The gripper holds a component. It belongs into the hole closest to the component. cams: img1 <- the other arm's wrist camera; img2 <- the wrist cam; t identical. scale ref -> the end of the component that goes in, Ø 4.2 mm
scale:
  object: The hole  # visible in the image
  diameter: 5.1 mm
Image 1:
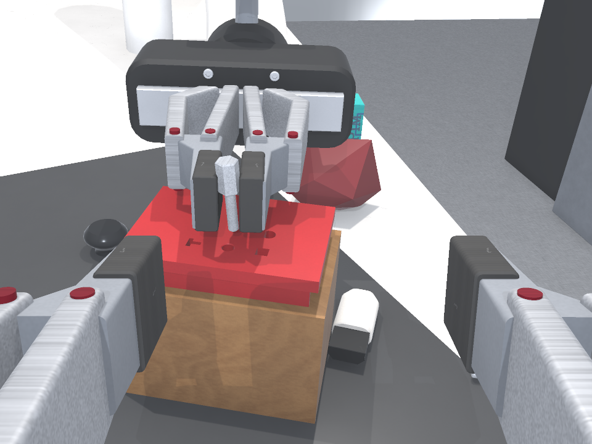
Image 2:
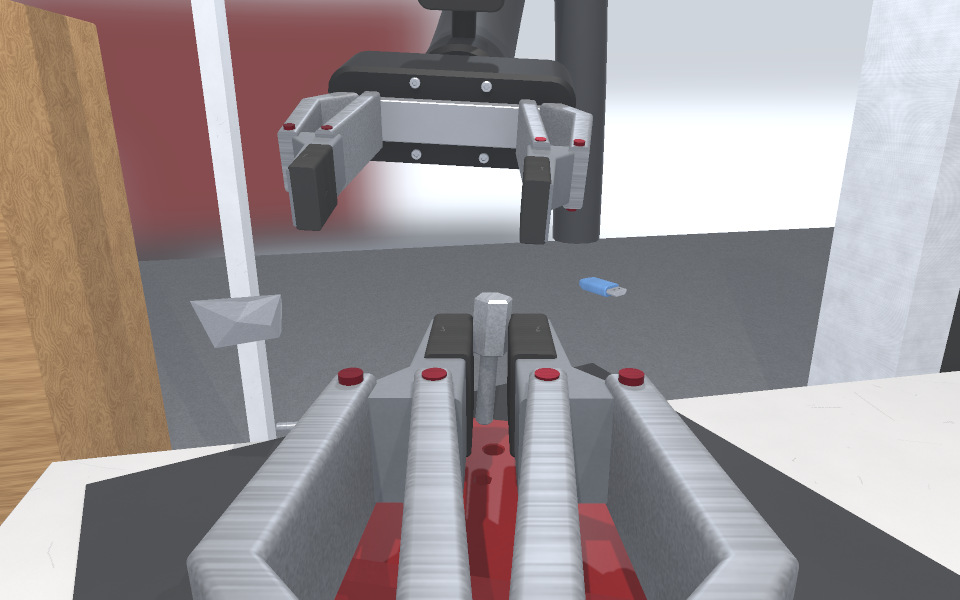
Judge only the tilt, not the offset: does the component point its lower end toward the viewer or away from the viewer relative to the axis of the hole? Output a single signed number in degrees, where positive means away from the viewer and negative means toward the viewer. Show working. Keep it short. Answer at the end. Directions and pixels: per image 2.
If it were straight, the component would be seen about 61° from end-on
It's seen about 63° from end-on
Its tail end leans 63 - 61 = 2° away from the viewer, so its lower end points toward the viewer
Answer: -2
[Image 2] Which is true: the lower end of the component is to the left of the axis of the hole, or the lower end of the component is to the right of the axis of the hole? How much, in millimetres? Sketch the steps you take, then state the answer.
Lower end at (483, 422), hole at (493, 449)
Gap along the axis ≈ 8.0 mm
Pushed straight in, it lands at (483, 451)
Its miss has a component of 9.6 px to the left
Scale that way ≈ 4.05 px/mm
Offset = 9.6 / 4.05 = 2.4 mm
Answer: 2.4 mm left
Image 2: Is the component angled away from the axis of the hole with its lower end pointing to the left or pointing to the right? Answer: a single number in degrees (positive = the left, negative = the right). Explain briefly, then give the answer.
Lower end at (483, 422)
30 mm back along its center line: (493, 303)
If it were straight, that would be at (483, 305)
The difference has a component of 9.9 px to the right
At about 4.37 px/mm, that's 9.9 / 4.37 = 2.3 mm
Its tail end leans asin(2.3 / 30) = 4° that way, so its lower end points to the left
Answer: 4
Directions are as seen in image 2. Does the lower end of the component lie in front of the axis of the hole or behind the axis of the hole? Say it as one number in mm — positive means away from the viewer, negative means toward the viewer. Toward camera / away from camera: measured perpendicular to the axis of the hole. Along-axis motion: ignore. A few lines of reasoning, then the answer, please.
Image 2: lower end at (483, 422), hole at (493, 449)
Image 1: lower end at (233, 229), hole at (227, 247)
Let g be the gap along the axis, d the offset away from image 2's camera, and s the offset to the right in image 2
s ≈ -2.4 mm
In image 2 it looks 6.4 mm out along the axis: 0.85 g + 0.52 d = 6.4
In image 1 it looks 7.0 mm out along the axis: 0.83 g - 0.56 d + 0.04 s = 7.0
Solving: g = 8.0 mm, d = -0.8 mm
Answer: -0.8
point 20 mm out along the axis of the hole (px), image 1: (227, 205)
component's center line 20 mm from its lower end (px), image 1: (229, 187)
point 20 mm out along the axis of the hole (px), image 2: (493, 375)
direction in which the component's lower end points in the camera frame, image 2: [-0.07, 0.96, 0.27]
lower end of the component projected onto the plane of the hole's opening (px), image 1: (233, 246)
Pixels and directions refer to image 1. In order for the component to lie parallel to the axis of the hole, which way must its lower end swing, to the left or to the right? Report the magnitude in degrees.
4° left
